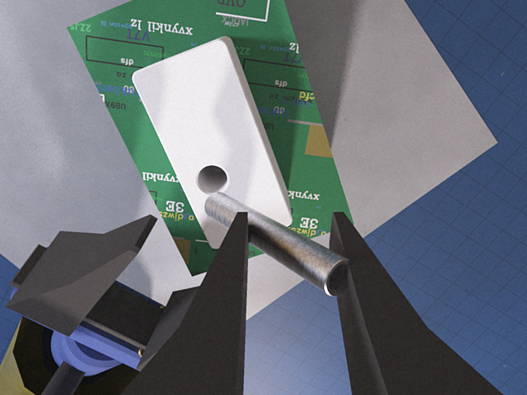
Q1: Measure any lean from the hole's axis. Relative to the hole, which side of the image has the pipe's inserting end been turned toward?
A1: Left

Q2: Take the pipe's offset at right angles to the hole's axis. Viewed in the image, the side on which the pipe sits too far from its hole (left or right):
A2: Right

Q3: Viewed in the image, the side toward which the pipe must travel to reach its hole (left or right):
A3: Left

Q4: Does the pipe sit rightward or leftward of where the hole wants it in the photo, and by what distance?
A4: Rightward, 3.5 mm

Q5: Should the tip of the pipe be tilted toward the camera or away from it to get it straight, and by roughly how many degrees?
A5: Toward the camera, 14°

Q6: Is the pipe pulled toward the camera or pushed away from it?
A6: pushed

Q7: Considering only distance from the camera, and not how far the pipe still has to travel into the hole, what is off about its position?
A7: It is too far from the camera

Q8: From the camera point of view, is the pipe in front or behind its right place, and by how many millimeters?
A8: Behind, 3.2 mm
